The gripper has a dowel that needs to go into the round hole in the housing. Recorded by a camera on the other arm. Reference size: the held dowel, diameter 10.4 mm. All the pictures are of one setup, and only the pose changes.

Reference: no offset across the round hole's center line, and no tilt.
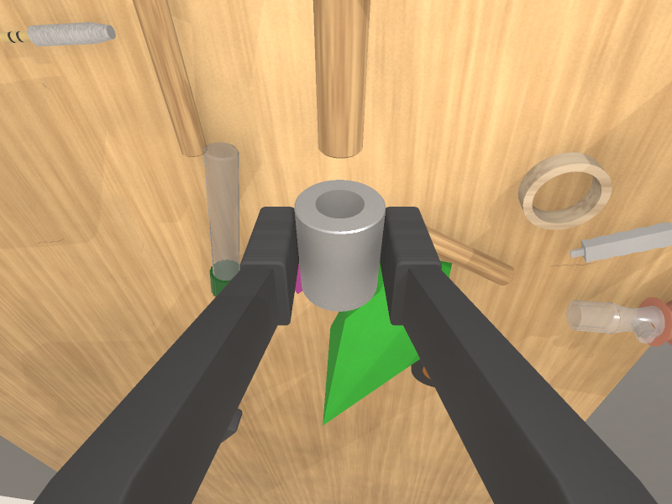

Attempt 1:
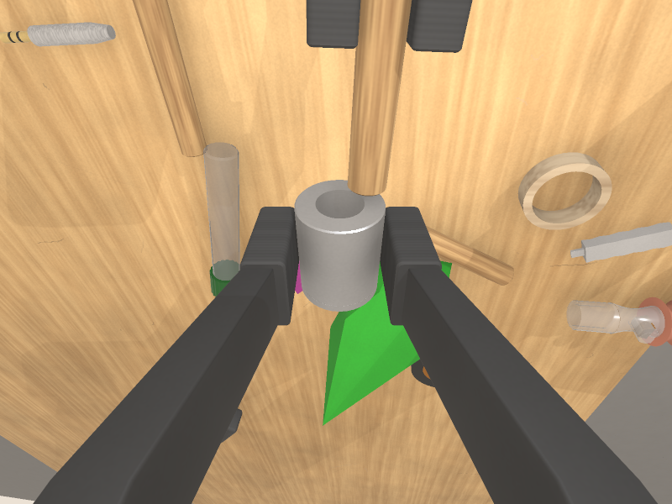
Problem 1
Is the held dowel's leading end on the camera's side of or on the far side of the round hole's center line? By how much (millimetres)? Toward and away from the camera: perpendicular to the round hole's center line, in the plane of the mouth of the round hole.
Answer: Far side, 4.7 mm

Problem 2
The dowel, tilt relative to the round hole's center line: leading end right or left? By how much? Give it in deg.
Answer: Left, 2 degrees
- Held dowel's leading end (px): (366, 187)
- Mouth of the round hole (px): (339, 203)

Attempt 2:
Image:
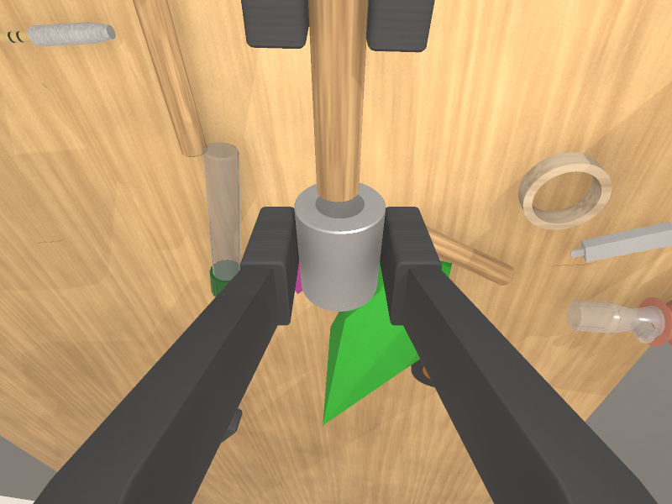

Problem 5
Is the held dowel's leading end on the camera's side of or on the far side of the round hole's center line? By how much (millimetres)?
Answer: Camera's side, 2.6 mm

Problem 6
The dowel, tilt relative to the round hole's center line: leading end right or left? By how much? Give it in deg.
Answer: 0 degrees
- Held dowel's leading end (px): (337, 191)
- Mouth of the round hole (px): (339, 203)

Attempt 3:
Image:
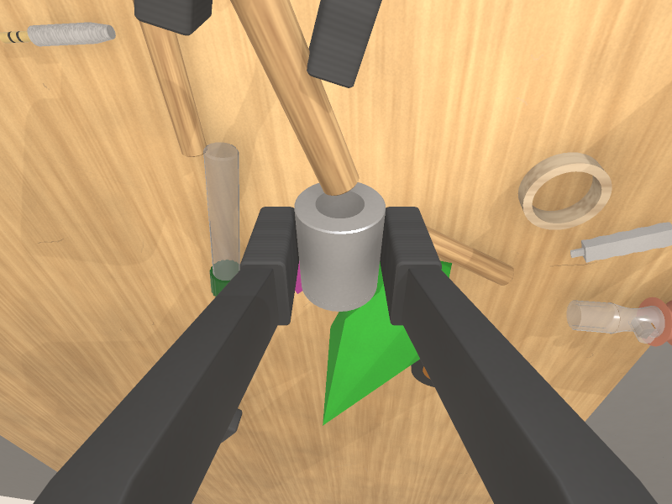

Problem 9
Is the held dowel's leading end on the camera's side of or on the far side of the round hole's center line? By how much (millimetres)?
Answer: Far side, 5.6 mm

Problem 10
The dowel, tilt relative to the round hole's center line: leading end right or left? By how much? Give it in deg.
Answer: Right, 21 degrees
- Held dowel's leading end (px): (341, 184)
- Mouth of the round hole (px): (339, 203)

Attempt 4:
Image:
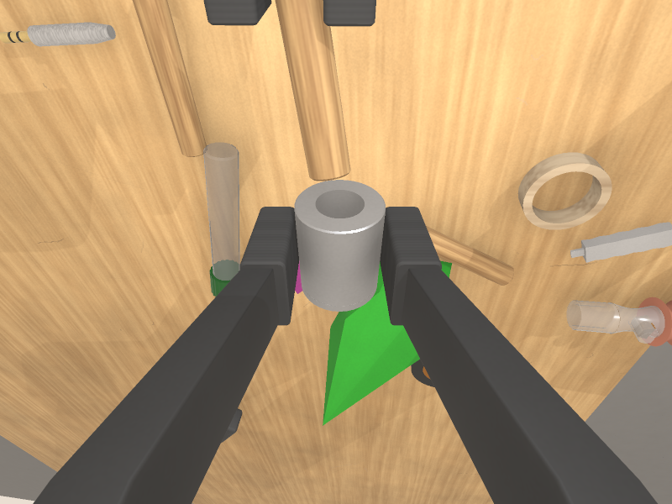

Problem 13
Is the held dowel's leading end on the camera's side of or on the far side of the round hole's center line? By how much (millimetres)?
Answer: Far side, 0.1 mm

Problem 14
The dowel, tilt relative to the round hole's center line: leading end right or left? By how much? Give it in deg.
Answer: Right, 9 degrees
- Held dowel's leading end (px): (330, 175)
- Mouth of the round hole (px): (339, 203)

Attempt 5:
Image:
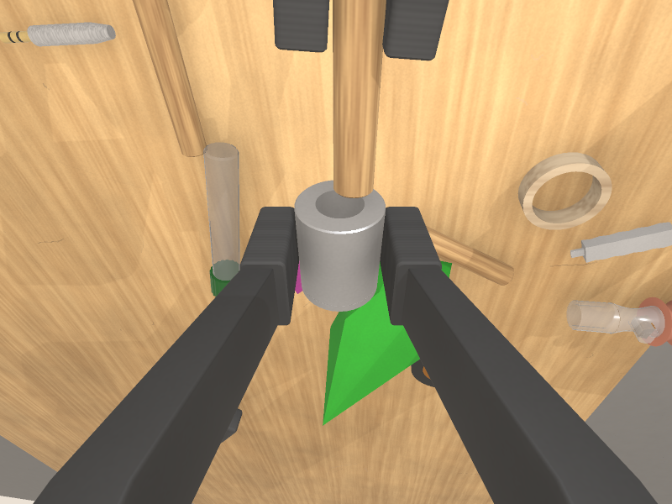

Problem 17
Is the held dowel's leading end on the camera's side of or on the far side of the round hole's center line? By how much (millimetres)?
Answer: Far side, 2.2 mm

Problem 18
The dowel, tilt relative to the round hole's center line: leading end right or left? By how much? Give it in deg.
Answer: 0 degrees
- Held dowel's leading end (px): (353, 189)
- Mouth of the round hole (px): (339, 203)

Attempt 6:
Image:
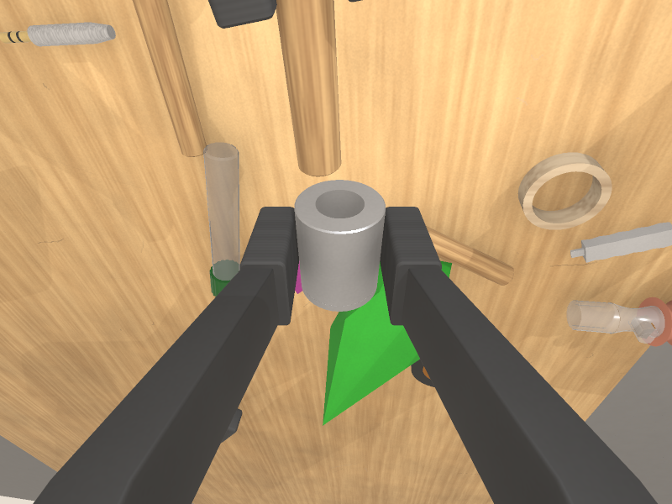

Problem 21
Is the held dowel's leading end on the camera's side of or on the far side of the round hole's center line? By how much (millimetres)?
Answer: Camera's side, 0.1 mm

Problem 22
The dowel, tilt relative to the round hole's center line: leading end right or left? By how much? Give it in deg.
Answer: Right, 3 degrees
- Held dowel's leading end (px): (320, 165)
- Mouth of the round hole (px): (339, 203)

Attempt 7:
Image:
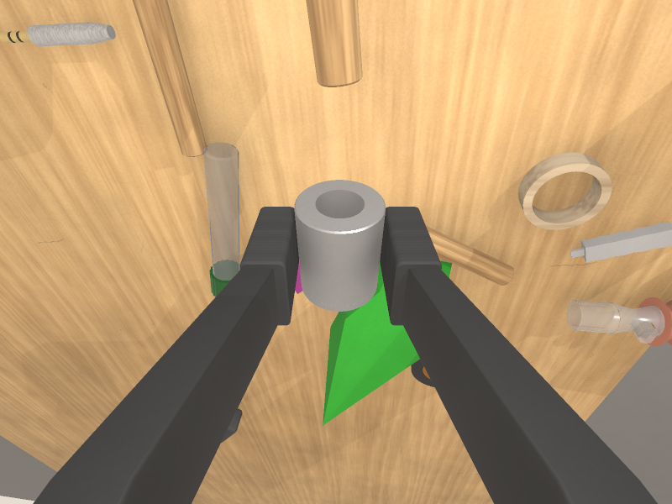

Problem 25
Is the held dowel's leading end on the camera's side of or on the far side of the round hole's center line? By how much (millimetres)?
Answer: Far side, 8.4 mm

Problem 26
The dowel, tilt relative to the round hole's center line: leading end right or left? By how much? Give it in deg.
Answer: Right, 7 degrees
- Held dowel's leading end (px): (340, 81)
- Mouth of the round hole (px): (339, 203)
